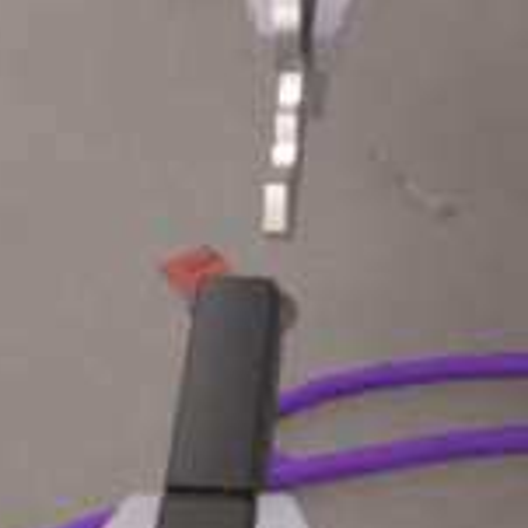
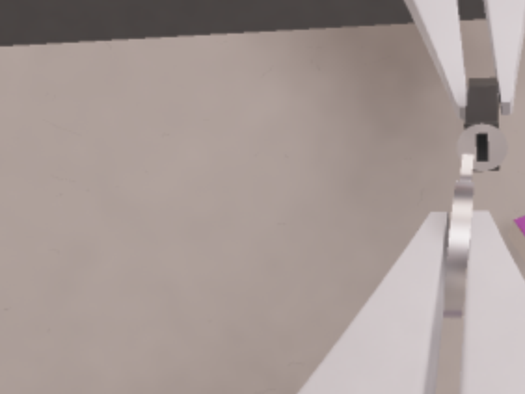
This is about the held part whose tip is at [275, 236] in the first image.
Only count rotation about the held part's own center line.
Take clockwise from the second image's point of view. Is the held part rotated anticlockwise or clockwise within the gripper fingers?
clockwise
